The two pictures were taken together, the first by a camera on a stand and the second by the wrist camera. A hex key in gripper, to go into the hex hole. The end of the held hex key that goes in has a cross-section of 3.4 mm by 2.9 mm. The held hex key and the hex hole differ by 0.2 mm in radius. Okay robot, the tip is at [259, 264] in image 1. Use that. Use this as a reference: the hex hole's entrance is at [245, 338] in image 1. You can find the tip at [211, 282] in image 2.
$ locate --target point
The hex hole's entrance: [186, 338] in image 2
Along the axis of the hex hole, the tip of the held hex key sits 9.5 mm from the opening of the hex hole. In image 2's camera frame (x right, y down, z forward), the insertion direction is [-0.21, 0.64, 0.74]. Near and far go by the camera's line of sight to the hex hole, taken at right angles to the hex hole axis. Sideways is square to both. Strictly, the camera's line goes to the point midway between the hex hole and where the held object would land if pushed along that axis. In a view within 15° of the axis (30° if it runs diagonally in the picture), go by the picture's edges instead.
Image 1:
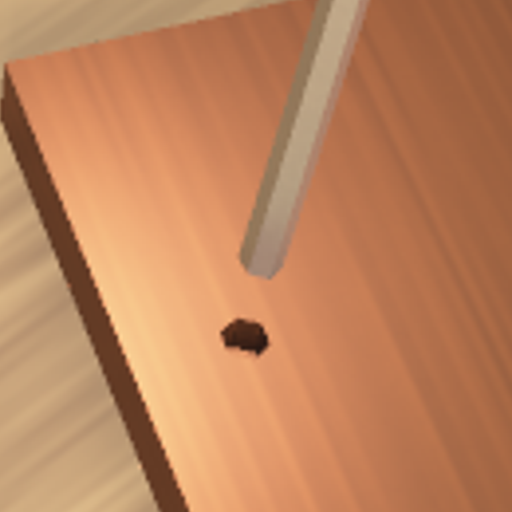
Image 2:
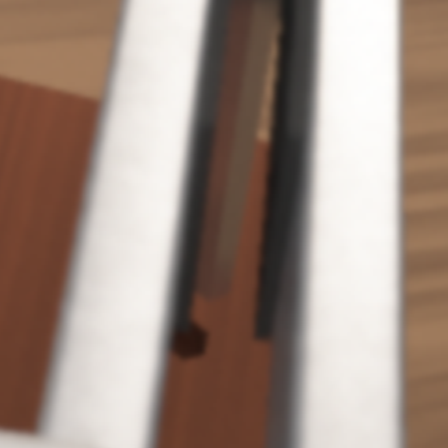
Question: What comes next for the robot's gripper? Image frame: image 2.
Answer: Tilt the hex key's top 7° right and 7° farther from the camera, pivoting on its tip. Roll it 2° clockwise, as seen from its top. Then guide it straight in.
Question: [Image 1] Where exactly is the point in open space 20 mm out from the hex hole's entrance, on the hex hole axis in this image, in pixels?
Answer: [275, 182]
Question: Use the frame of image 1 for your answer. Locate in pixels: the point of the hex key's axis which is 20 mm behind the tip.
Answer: [320, 73]
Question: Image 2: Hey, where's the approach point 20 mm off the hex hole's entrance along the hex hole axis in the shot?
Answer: [246, 208]
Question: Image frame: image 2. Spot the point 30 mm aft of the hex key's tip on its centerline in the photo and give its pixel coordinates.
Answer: [243, 71]
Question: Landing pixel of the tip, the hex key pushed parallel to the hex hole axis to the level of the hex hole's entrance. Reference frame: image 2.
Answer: [184, 340]
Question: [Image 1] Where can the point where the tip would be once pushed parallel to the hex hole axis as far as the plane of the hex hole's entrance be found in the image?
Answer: [245, 336]
